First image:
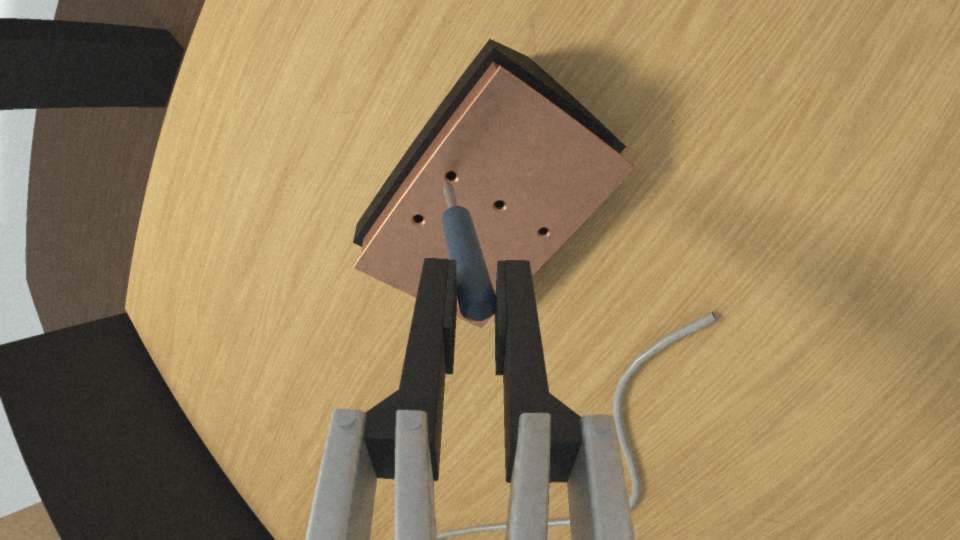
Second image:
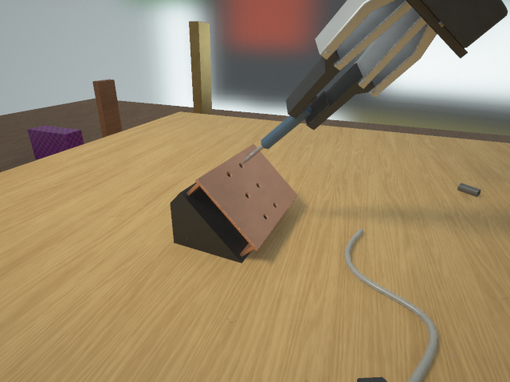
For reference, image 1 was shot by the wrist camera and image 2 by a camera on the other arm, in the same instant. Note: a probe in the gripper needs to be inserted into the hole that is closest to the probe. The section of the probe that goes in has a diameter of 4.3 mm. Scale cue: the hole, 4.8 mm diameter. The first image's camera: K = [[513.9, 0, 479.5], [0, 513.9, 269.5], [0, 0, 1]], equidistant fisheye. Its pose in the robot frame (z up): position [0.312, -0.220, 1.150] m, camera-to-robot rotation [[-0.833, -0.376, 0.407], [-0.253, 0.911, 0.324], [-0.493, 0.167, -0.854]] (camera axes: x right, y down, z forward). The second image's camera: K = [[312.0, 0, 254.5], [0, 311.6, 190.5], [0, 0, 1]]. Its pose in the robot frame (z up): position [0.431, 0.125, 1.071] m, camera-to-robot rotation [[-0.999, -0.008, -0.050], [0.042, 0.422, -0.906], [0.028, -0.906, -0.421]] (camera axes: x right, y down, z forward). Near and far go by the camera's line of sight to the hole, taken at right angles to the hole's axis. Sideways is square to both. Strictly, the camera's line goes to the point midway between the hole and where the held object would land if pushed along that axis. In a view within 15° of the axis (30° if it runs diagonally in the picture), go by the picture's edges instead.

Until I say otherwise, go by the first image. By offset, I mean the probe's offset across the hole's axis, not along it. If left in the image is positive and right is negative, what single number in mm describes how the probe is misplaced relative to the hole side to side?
+2.2 mm
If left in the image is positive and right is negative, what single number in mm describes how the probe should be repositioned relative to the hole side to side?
-2.2 mm
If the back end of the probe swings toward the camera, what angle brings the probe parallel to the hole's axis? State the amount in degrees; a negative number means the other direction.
-2.9
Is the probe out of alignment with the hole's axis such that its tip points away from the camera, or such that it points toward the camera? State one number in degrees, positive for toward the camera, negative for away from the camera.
-2.9
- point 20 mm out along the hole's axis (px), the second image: [254, 154]
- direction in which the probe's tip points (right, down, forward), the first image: [-0.17, -0.58, 0.80]
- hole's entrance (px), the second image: [241, 165]
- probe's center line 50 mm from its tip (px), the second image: [276, 134]
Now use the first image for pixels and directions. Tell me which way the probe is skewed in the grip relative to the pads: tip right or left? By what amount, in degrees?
left, 9.9 deg
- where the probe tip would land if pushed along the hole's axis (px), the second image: [239, 165]
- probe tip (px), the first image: [446, 181]
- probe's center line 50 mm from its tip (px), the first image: [461, 240]
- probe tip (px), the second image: [241, 164]
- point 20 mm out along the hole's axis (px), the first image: [452, 200]
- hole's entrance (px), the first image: [451, 177]
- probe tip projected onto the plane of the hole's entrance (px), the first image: [446, 179]
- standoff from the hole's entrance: 1.8 mm
